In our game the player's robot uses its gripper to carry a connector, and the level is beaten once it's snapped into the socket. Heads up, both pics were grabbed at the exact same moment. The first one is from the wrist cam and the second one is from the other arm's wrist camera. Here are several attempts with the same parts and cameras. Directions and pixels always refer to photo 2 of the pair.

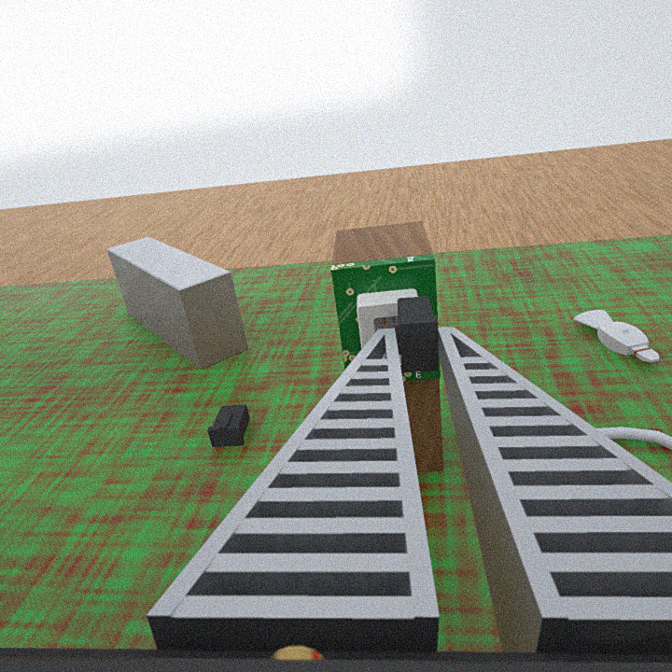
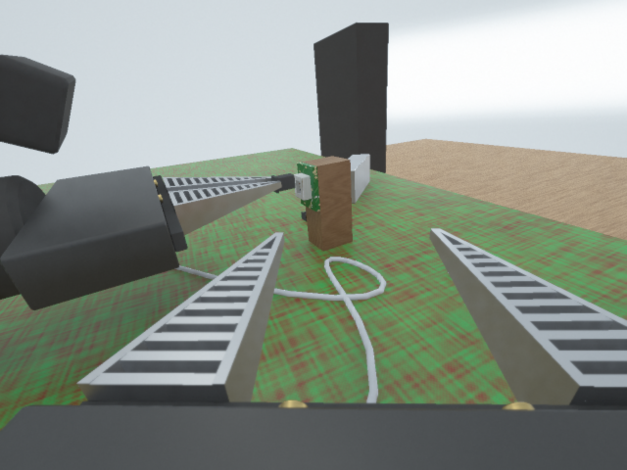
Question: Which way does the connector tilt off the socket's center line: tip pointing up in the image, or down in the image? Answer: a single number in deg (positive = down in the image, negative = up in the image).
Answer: 0

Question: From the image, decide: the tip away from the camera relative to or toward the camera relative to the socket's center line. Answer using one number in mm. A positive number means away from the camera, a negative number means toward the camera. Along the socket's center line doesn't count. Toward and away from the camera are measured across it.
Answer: -7.9

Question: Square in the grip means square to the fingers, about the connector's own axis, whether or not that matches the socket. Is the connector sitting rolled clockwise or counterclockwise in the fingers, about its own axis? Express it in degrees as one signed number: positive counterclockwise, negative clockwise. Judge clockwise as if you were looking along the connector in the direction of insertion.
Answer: 2

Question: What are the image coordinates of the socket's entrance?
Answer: (298, 187)

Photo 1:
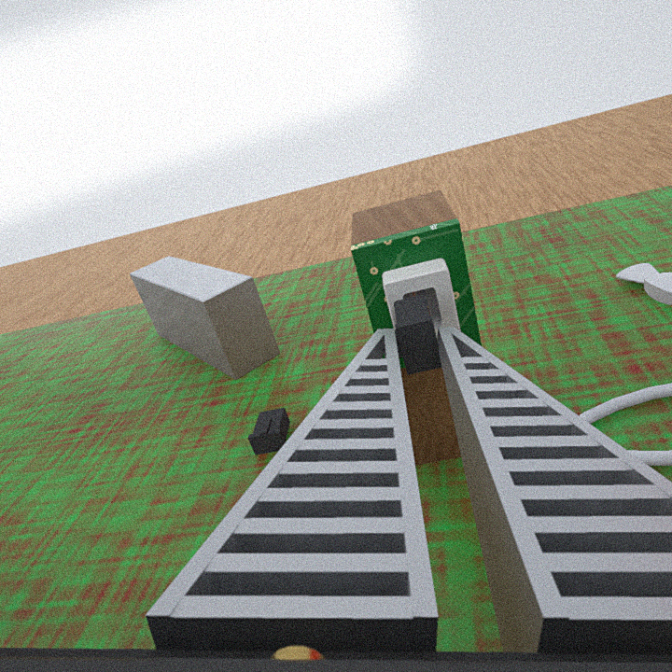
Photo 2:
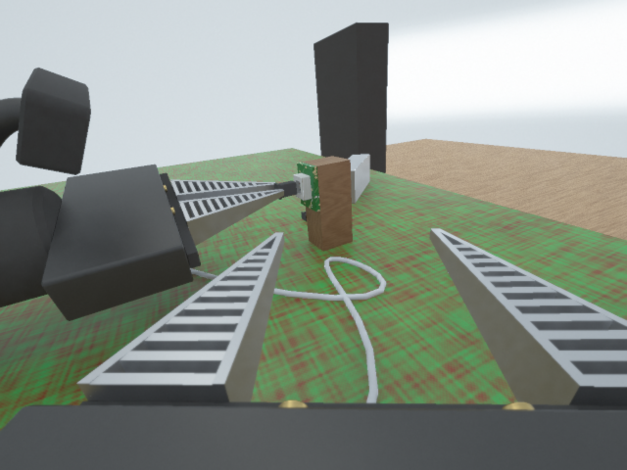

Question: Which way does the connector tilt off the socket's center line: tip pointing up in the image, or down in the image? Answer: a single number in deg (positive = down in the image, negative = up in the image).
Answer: 0

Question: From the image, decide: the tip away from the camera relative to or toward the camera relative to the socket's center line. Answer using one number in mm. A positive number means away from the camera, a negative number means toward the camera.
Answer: 2.5

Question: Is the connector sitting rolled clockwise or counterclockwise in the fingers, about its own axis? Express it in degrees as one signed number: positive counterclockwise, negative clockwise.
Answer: 13

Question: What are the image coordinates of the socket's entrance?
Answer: (298, 187)

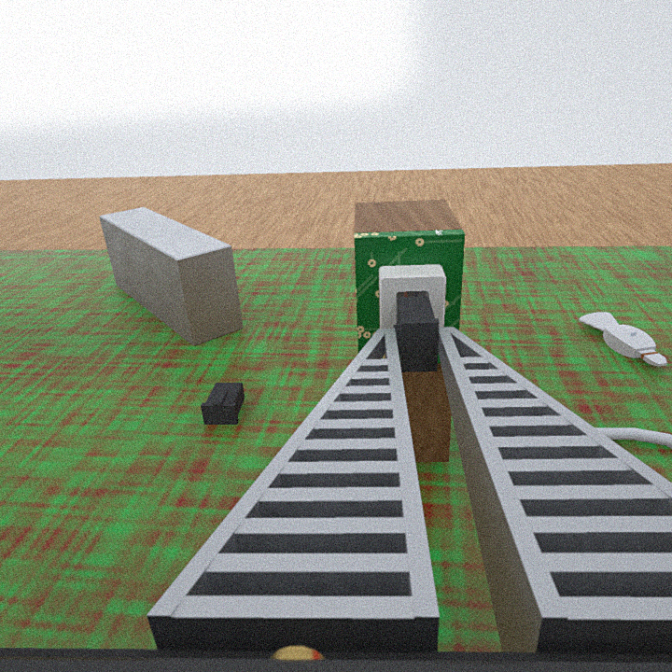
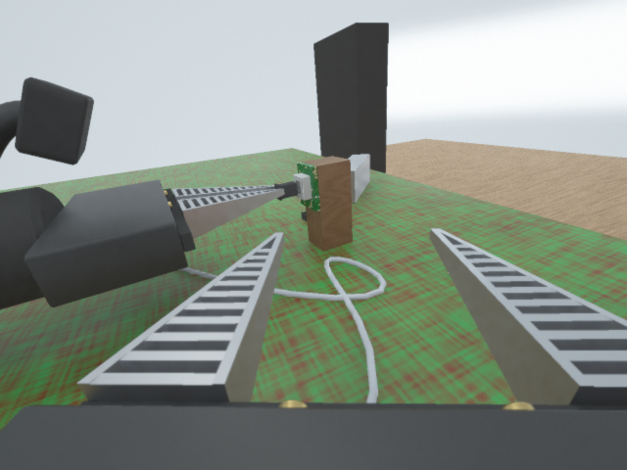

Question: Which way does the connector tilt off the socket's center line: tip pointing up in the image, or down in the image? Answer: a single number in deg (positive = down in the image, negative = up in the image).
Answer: 0

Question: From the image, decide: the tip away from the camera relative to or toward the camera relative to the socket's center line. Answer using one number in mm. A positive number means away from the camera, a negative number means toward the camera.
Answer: 0.0

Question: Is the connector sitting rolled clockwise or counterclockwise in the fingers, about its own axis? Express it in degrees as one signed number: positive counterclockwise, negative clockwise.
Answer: 0

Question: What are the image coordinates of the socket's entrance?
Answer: (298, 187)

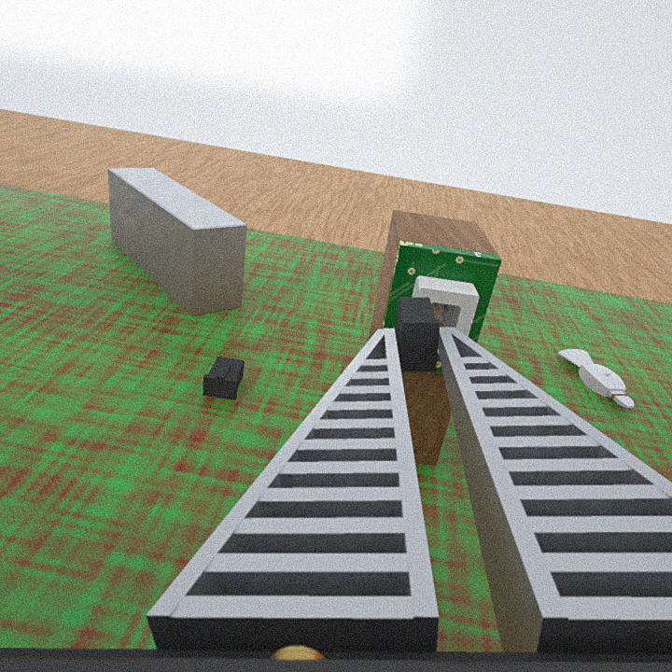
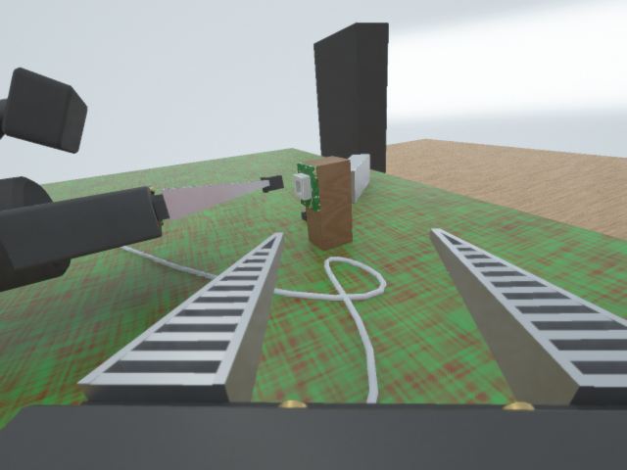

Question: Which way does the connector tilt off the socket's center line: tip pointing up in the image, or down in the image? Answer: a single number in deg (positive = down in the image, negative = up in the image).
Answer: 0

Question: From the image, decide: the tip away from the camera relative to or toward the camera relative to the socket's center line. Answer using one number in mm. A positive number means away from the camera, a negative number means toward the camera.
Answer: 7.9

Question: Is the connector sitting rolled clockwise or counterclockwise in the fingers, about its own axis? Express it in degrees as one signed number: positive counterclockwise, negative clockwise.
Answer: -2

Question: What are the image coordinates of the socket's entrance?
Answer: (298, 187)
